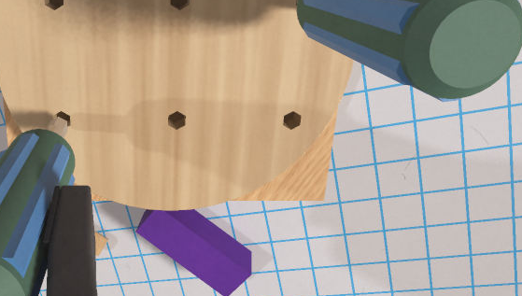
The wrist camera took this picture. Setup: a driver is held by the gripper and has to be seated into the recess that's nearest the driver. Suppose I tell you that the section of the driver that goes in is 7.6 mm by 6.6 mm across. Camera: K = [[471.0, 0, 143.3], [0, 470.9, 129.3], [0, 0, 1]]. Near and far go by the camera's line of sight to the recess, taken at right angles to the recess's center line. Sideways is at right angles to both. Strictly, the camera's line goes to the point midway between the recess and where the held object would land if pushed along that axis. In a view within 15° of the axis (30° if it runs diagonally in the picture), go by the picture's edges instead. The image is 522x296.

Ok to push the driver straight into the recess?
Yes. It's lined up and straight, so slide it straight in.

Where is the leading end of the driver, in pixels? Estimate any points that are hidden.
[59, 125]

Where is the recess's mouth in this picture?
[61, 120]

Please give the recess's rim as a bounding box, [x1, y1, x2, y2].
[52, 111, 70, 129]

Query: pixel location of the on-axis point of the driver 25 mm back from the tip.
[46, 149]

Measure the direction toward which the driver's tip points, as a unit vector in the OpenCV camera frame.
[0.00, -0.35, 0.94]

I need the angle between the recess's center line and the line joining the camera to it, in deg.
21.6

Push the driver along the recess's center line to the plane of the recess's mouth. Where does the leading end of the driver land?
[61, 120]

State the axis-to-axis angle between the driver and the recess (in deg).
0.2
